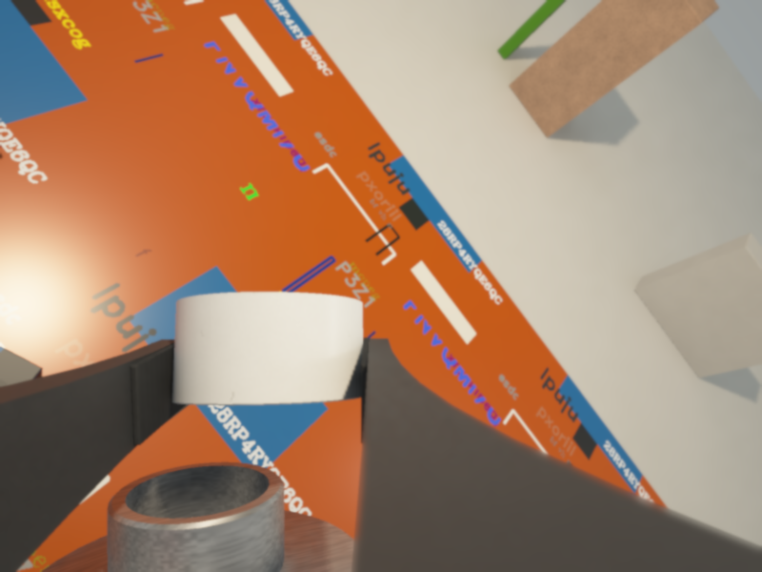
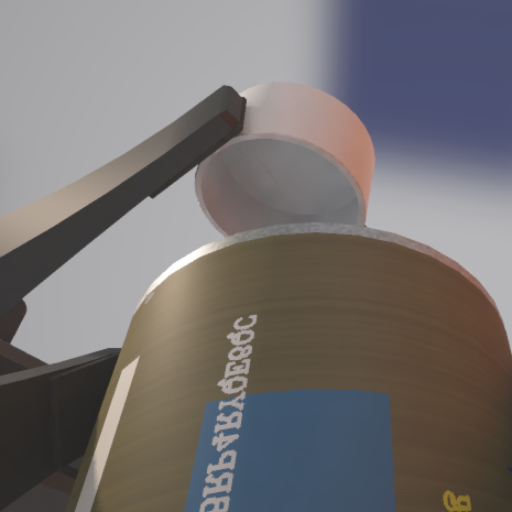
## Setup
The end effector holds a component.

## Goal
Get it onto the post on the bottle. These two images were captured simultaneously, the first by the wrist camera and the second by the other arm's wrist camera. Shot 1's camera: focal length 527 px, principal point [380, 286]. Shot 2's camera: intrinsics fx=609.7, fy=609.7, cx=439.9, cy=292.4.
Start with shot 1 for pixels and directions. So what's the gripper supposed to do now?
Swing the component's tail end 9° towards the camera, pivoting on its leading end. Move the component 16 mm left and 6 mm away from the camera. Then slide it straight on.
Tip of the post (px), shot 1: [200, 488]
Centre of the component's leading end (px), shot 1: [271, 398]
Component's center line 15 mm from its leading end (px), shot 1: [272, 335]
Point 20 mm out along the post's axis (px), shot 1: [200, 405]
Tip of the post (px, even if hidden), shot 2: [329, 298]
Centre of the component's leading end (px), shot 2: [281, 204]
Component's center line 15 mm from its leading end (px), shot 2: [292, 169]
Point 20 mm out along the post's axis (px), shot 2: [331, 247]
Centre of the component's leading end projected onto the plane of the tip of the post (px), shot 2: [274, 261]
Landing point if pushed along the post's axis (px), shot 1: [271, 491]
